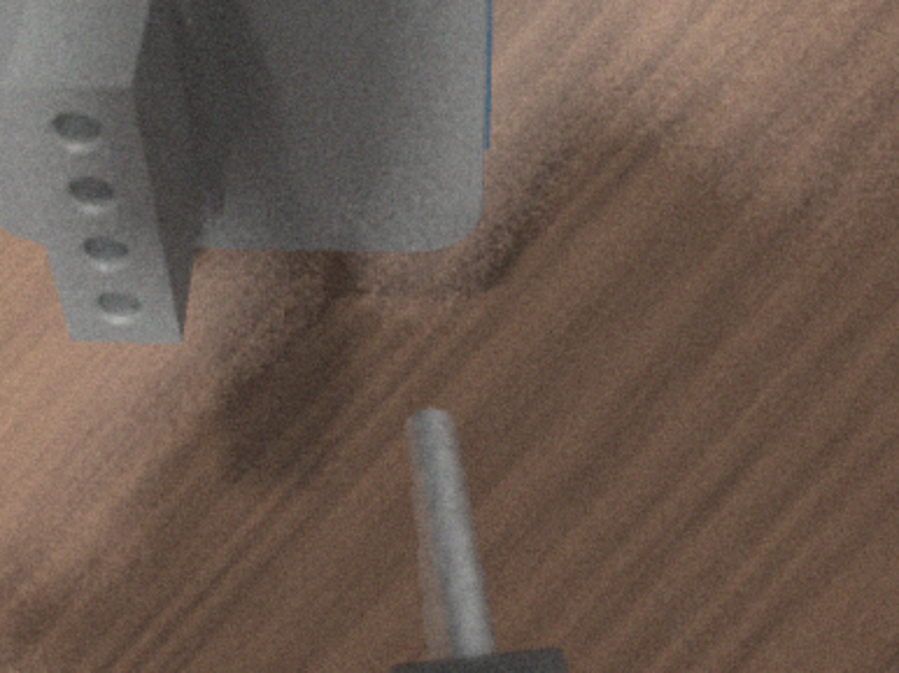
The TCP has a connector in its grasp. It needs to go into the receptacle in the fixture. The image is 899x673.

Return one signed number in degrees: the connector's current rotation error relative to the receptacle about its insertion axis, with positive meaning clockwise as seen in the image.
-2

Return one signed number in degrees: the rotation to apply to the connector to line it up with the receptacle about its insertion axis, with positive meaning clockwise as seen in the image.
2

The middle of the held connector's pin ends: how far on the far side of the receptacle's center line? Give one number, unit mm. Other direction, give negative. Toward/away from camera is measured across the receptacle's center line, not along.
-7.9

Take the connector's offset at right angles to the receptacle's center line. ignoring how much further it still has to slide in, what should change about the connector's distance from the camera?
make it farther

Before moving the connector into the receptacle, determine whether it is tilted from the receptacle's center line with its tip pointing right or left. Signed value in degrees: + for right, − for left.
-8
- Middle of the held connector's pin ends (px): (436, 521)
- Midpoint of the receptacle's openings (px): (98, 225)
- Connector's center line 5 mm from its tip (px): (449, 597)
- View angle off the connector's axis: 63°
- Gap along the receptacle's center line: 27.0 mm
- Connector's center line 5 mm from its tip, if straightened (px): (438, 598)
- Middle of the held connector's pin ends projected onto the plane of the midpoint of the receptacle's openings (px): (428, 203)
